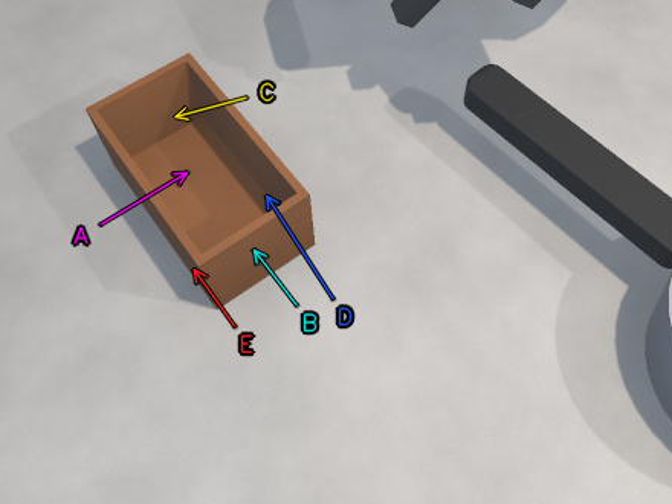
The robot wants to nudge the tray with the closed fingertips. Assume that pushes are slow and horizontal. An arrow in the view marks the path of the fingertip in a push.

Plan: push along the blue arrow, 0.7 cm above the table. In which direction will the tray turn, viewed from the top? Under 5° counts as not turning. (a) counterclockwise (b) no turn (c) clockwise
a
